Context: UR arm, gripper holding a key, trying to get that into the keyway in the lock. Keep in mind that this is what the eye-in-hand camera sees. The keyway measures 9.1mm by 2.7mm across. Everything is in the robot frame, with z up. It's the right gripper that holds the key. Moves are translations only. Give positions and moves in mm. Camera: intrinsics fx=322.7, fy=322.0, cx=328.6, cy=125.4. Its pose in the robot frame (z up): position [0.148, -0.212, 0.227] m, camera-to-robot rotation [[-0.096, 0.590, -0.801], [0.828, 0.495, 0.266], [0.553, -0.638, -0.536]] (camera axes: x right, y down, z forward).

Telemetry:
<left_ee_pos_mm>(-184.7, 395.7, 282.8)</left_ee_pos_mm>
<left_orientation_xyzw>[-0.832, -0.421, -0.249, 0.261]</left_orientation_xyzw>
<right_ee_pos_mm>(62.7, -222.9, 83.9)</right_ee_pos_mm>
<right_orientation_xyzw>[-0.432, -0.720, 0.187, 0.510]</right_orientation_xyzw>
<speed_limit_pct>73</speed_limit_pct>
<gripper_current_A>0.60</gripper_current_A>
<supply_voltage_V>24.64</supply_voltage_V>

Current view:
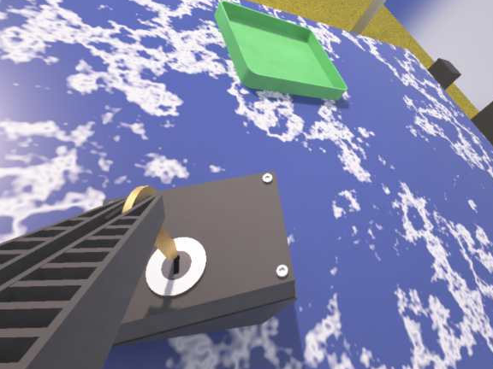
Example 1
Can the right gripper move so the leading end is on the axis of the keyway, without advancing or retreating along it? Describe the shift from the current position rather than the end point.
(4.5, 2.3, 0.2)
